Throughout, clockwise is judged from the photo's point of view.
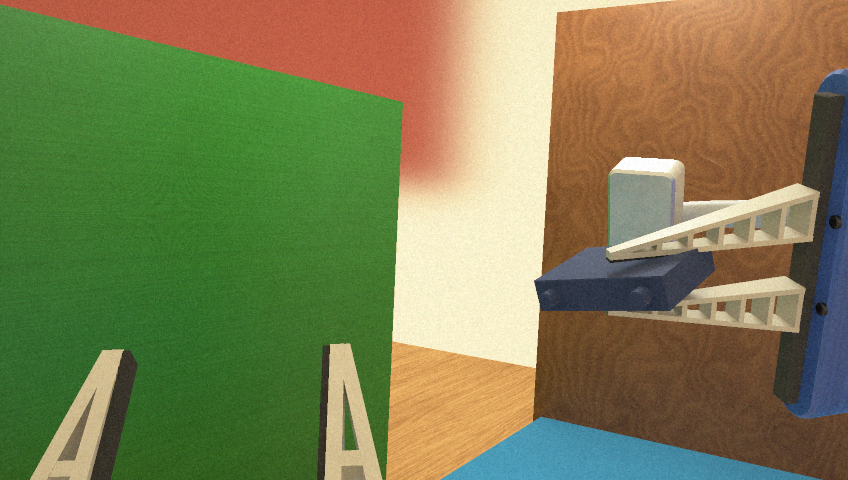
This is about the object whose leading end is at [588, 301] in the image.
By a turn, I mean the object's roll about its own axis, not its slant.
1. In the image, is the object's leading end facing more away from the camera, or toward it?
Toward

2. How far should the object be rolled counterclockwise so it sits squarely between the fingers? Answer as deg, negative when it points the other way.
-16

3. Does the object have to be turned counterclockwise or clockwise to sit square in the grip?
Clockwise
